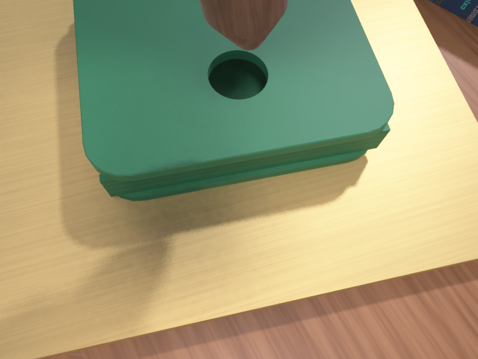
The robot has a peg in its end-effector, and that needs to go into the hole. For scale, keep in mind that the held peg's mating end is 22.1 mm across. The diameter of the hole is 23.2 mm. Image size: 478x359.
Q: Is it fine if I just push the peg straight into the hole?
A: Not yet. Tilt the peg's rear end 9 deg to the right, pivoting on its tip. Shift the peg 3.1 mm to the left and 14.5 mm away from the viewer. Then push it straight in.
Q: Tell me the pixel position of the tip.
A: [249, 39]
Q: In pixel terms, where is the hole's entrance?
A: [238, 74]
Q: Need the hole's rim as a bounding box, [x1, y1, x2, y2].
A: [207, 50, 268, 99]
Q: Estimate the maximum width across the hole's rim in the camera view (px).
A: 60 px
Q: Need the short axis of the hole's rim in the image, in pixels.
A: 49 px
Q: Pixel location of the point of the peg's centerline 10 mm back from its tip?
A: [246, 12]
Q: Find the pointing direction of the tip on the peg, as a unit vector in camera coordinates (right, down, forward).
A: [0.12, 0.39, 0.91]
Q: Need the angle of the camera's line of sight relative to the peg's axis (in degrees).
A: 43 deg
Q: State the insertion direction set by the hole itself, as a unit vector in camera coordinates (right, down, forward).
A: [-0.03, 0.40, 0.92]
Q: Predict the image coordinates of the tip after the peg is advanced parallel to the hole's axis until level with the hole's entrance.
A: [244, 106]
